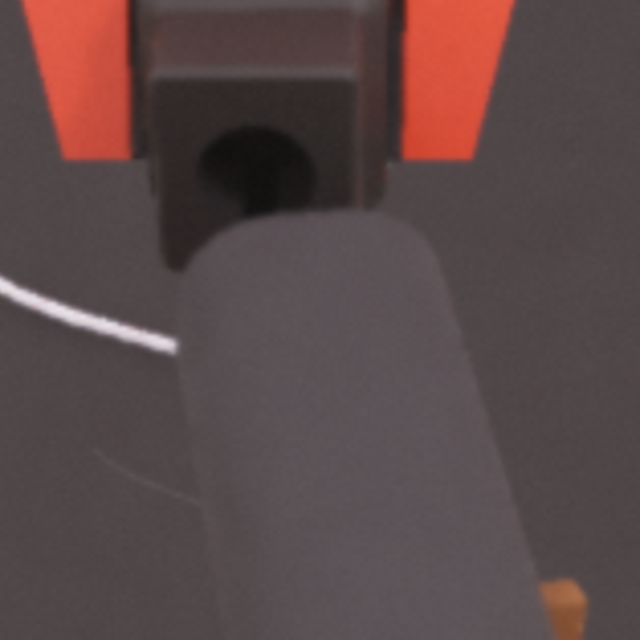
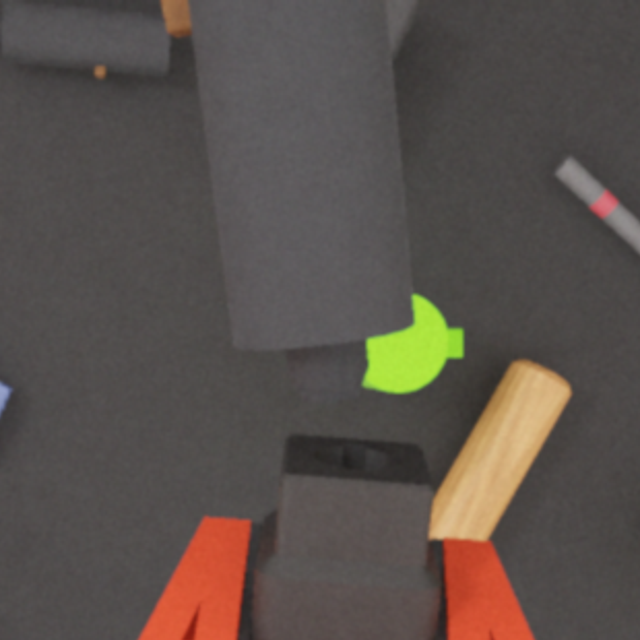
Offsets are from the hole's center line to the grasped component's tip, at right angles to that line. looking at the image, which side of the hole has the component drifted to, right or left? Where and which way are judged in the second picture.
left
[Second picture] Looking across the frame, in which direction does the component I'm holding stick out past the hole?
To the left.
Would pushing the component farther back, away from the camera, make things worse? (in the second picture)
Yes
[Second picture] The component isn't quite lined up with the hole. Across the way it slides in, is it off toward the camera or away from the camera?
away
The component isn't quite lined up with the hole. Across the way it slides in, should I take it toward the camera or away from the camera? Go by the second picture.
toward
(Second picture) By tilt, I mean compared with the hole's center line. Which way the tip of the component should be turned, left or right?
It should be turned to the left.
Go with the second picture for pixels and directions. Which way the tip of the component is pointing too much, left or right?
It points too much to the right.
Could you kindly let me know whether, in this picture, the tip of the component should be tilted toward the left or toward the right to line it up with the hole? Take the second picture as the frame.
The tip should be tilted toward the left.
